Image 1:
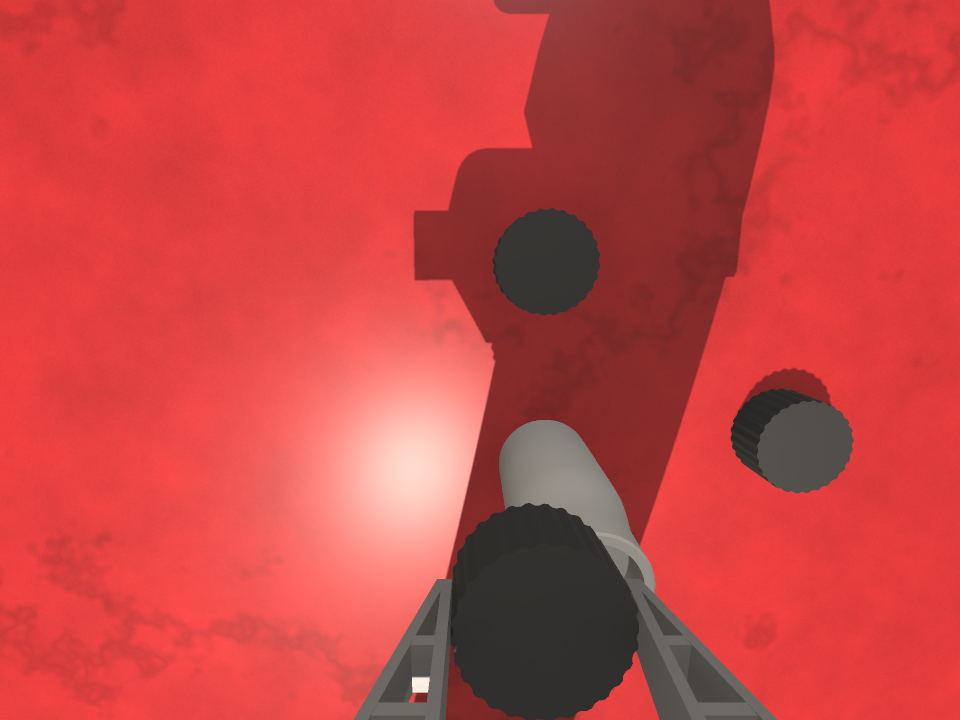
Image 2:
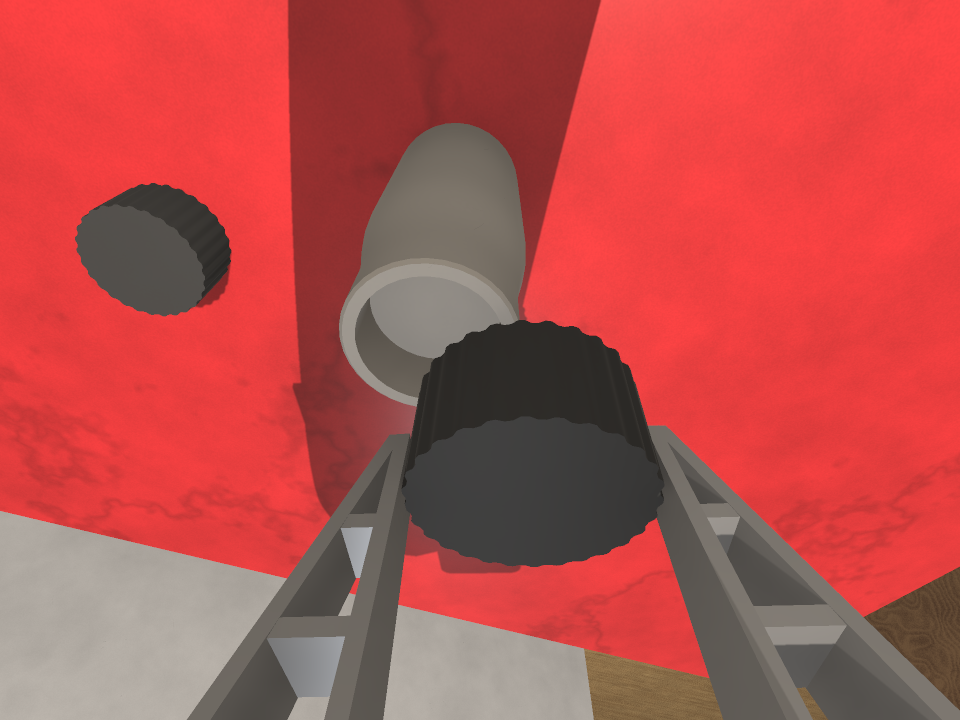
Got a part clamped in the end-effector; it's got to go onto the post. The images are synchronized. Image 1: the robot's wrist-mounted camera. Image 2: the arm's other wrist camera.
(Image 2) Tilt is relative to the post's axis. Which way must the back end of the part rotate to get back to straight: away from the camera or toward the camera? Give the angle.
Toward the camera, 4°
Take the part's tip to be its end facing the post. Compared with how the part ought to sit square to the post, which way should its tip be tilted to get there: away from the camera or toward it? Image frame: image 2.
Away from the camera
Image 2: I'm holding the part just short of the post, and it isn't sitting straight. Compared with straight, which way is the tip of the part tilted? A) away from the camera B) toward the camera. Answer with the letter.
B
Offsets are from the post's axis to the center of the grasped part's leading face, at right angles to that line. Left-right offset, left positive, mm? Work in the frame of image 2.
-19.1 mm
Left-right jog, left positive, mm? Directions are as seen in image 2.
19.1 mm
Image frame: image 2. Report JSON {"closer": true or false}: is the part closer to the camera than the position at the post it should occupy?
{"closer": false}
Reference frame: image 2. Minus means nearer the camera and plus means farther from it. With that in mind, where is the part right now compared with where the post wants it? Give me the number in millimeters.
+8.2 mm
